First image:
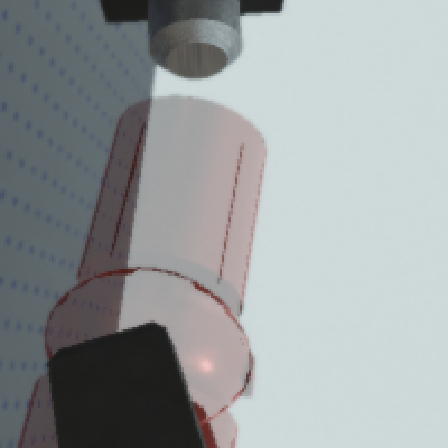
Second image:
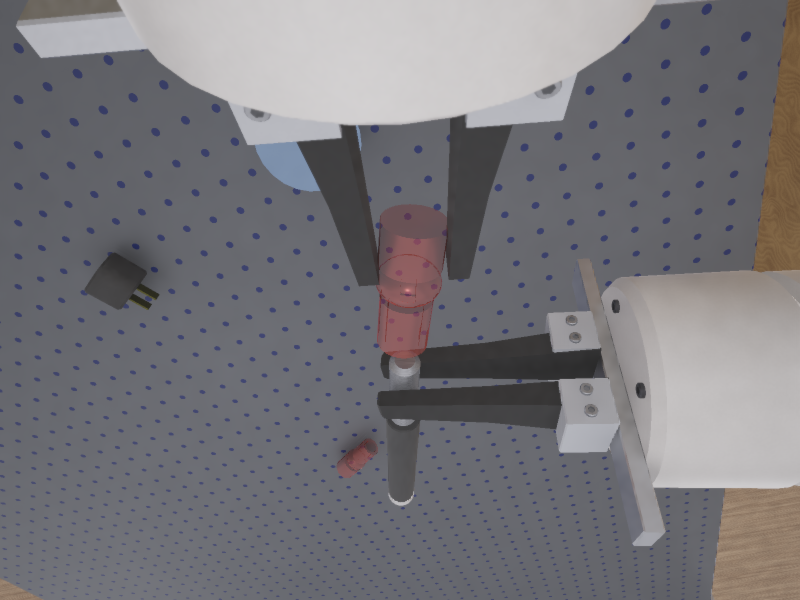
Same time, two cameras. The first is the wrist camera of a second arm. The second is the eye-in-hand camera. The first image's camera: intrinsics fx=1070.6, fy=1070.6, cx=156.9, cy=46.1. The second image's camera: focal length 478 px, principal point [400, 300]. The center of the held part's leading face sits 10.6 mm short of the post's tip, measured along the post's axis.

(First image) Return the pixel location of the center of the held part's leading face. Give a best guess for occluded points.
[191, 140]
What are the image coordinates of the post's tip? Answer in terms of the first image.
[196, 61]
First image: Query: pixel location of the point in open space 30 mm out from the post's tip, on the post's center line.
[211, 290]
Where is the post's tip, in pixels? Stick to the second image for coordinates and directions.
[404, 360]
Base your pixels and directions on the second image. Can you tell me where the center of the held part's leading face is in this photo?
[402, 340]
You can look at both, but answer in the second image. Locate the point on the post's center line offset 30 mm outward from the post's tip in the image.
[406, 309]
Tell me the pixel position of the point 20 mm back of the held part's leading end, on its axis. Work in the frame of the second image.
[406, 296]
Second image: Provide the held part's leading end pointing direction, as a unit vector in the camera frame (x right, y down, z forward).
[-0.08, 0.78, 0.62]
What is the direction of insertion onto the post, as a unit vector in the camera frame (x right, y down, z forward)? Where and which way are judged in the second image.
[-0.01, 0.63, 0.77]
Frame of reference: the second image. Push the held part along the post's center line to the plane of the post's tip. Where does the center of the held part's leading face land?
[401, 357]
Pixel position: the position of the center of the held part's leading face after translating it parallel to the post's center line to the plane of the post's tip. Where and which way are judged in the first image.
[187, 67]
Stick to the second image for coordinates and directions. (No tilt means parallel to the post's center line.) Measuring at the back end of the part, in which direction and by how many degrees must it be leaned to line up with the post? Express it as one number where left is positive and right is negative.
+3.6°
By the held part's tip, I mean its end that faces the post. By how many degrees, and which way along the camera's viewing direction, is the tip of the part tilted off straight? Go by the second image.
12.3° toward the camera
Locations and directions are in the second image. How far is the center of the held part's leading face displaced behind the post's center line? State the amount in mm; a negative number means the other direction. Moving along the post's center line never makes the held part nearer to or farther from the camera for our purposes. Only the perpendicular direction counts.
+1
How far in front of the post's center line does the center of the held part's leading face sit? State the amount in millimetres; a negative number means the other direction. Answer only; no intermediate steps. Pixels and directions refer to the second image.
-1
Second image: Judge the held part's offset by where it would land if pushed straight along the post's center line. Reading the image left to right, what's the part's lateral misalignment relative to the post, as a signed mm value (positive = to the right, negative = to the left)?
-1 mm
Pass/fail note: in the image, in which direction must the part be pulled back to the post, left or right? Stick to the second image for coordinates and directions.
Right
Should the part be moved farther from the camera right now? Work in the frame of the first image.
No
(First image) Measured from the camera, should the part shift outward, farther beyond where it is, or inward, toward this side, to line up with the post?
Inward
